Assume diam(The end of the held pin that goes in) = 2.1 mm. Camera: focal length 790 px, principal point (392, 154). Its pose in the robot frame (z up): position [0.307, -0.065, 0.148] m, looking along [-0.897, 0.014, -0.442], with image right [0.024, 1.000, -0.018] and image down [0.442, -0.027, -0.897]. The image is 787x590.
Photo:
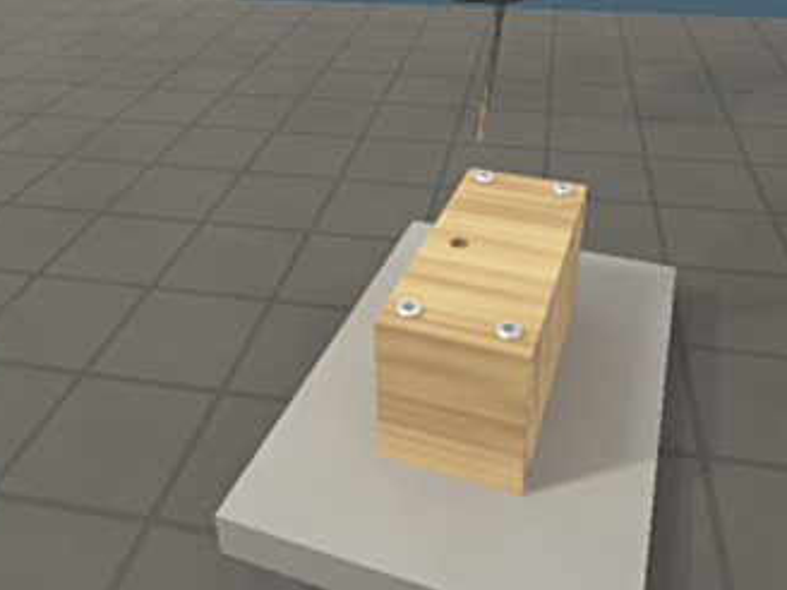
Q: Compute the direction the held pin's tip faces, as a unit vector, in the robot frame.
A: [-0.11, -0.10, -0.99]

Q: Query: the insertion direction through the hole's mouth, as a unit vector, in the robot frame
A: [0.00, 0.00, -1.00]

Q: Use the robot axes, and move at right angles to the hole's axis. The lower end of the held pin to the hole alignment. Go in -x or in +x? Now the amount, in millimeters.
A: +x, 7.7 mm

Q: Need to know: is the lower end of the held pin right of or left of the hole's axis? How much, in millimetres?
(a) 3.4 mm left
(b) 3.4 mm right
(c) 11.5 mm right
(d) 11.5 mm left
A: b

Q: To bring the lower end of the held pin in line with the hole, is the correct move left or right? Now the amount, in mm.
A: Left, 3.4 mm

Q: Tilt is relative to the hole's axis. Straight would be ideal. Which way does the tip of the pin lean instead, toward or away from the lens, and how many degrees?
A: Away from the lens, 5.4°

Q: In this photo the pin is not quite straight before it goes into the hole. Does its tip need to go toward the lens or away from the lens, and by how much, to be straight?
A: Toward the lens, 5.4°

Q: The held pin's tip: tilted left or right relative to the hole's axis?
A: Left

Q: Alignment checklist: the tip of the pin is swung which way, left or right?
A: left

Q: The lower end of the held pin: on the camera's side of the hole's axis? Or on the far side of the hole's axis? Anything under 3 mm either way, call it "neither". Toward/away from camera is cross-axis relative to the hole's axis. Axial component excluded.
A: Far side

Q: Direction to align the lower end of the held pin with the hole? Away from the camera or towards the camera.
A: Towards
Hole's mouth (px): (459, 242)
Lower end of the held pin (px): (477, 142)
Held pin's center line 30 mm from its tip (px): (498, 21)
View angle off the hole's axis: 57.4°
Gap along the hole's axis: 22.0 mm
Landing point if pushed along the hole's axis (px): (474, 224)
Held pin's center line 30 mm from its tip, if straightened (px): (481, 15)
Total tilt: 8.6°
